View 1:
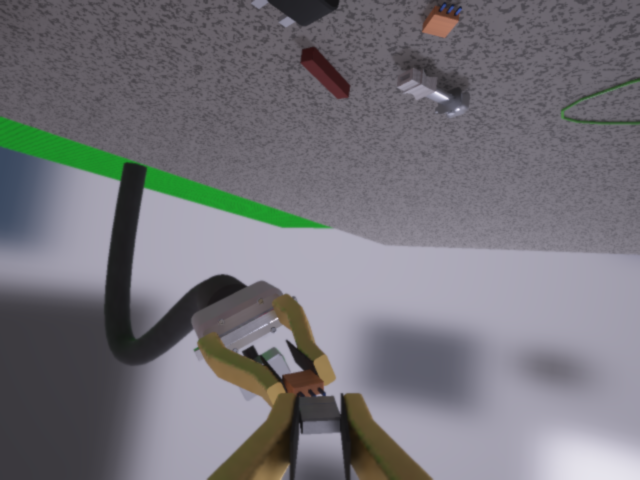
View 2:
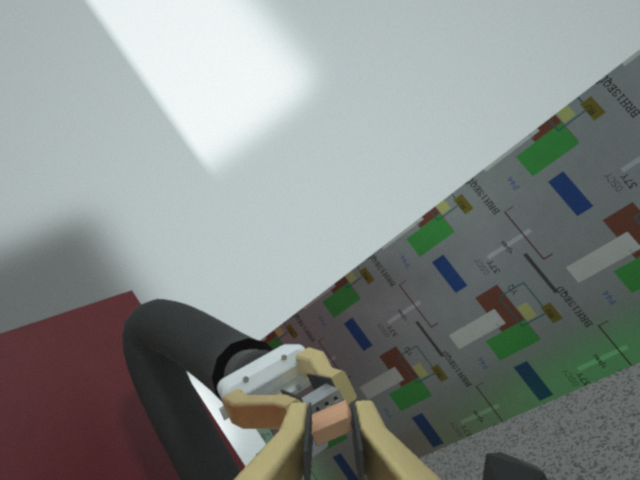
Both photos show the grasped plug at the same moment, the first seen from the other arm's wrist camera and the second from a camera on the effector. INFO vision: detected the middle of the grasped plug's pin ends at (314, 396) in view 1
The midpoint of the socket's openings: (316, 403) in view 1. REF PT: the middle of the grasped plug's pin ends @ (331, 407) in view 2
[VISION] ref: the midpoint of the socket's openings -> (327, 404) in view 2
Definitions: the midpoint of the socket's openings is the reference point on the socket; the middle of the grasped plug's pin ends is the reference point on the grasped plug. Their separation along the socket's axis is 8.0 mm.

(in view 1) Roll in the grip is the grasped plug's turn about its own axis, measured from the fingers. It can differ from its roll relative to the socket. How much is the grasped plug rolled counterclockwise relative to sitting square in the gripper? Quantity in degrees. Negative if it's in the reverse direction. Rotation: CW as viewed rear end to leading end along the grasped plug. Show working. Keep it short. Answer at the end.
Across its leading end, its midline runs from (303, 399) to (325, 394)
Square in the fingers, that would run from (304, 403) to (325, 390)
So it's rolled about 22° counterclockwise
Answer: 22
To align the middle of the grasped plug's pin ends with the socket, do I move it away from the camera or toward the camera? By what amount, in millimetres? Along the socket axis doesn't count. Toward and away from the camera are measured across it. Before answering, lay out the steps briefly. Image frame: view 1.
Leading end at (314, 396), socket at (316, 403)
Gap along the axis ≈ 8.0 mm
Pushed straight in, it lands at (316, 403)
Its miss has a component of 0.0 px toward the camera
Scale that way ≈ 2.15 px/mm
Offset = 0.0 / 2.15 = 0.0 mm
Answer: 0.0 mm
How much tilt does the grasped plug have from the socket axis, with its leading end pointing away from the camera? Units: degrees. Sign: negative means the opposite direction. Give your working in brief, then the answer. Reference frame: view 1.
Leading end at (314, 396)
20 mm back along its center line: (300, 381)
If it were straight, that would be at (311, 382)
The difference has a component of 4.6 px toward the camera
At about 1.89 px/mm, that's 4.6 / 1.89 = 2.4 mm
Its rear end leans asin(2.4 / 20) = 7° that way, so its leading end points away from the camera
Answer: 7
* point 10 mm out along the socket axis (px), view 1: (314, 395)
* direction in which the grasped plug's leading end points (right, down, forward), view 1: [0.39, 0.06, -0.92]
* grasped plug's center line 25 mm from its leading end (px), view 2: (332, 431)
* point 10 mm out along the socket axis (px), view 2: (332, 407)
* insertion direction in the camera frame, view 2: [-0.23, 0.20, 0.95]
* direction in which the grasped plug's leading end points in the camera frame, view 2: [0.01, 0.02, 1.00]
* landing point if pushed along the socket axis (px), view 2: (327, 404)
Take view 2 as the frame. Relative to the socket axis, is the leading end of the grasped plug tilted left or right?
right
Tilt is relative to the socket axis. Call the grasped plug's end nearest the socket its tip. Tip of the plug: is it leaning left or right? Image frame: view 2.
Right.
